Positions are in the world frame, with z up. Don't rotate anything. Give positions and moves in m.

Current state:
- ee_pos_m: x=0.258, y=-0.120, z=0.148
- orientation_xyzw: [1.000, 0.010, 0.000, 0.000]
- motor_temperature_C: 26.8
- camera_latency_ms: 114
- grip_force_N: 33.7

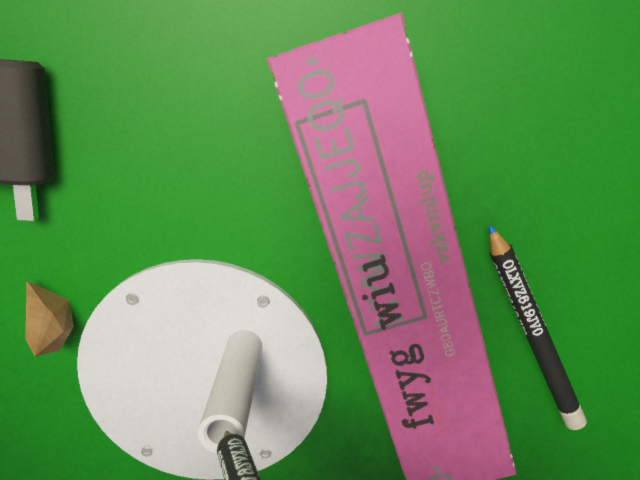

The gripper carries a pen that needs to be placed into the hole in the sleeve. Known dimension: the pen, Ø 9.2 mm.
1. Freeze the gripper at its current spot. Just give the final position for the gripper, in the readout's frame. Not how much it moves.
x=0.258, y=-0.120, z=0.148
